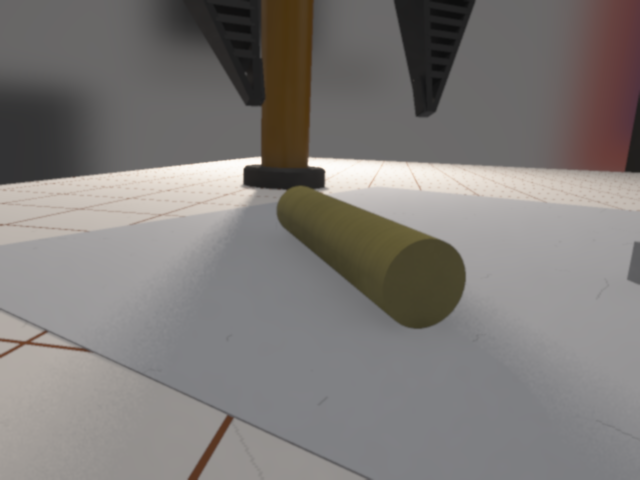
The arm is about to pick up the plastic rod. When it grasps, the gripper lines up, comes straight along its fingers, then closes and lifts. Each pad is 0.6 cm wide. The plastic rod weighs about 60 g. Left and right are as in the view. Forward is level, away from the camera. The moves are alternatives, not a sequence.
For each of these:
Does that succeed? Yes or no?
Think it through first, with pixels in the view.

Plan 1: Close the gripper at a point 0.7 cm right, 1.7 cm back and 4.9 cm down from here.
Open fingertips: (275, 247) and (434, 238)
Their height above the table: 1.3 cm
Way in: clear.
The fingers overlap it by 1.4 cm from their tips.
Width at the pads: 2.5 cm
Once gripped, the pads press on it about 5° from head-on.
Weight: about 60 g
Center of mass: (342, 235)
The pads can hold that.
Answer: Yes

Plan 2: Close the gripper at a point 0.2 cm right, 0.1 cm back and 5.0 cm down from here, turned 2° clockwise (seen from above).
Open fingertips: (265, 239) and (415, 233)
Their height above the table: 1.2 cm
Way in: clear.
The fingers overlap it by 1.5 cm from their tips.
Width at the pads: 2.5 cm
Once gripped, the pads press on it head-on.
Weight: about 60 g
Center of mass: (342, 235)
The pads can hold that.
Answer: Yes

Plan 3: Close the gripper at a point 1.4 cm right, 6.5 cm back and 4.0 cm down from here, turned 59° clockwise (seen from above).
Open fingertips: (310, 231) and (542, 277)
Their height above the table: 2.3 cm
Way in: clear.
The fingers overlap it by 0.5 cm from their tips.
They meet a corner or a slope.
That's too steep for friction to hold.
Answer: No

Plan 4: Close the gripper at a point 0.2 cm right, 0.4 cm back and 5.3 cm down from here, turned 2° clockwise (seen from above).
Open fingertips: (265, 247) and (416, 240)
Their height above the table: 1.0 cm
Way in: clear.
The fingers overlap it by 1.8 cm from their tips.
Width at the pads: 2.5 cm
Once gripped, the pads press on it head-on.
Weight: about 60 g
Center of mass: (342, 235)
The pads can hold that.
Answer: Yes

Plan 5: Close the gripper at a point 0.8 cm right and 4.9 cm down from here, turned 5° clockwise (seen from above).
Open fingertips: (280, 235) and (431, 232)
Their height above the table: 1.3 cm
Way in: clear.
The fingers overlap it by 1.5 cm from their tips.
Width at the pads: 2.5 cm
Once gripped, the pads press on it head-on.
Weight: about 60 g
Center of mass: (342, 235)
The pads can hold that.
Answer: Yes

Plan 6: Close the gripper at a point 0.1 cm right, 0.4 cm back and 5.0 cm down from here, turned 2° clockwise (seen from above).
Open fingertips: (263, 240) and (415, 234)
Their height above the table: 1.2 cm
Way in: clear.
The fingers overlap it by 1.5 cm from their tips.
Width at the pads: 2.5 cm
Once gripped, the pads press on it head-on.
Weight: about 60 g
Center of mass: (342, 235)
The pads can hold that.
Answer: Yes
